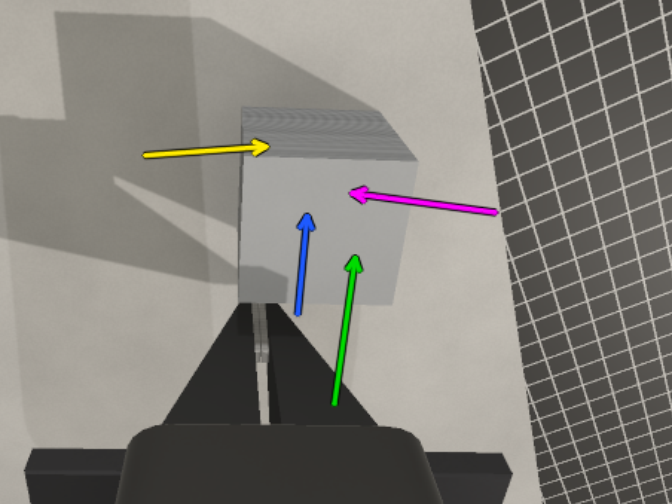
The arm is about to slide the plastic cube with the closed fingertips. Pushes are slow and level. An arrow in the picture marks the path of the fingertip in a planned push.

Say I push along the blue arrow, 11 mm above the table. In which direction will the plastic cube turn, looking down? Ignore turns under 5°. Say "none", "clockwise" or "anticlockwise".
none
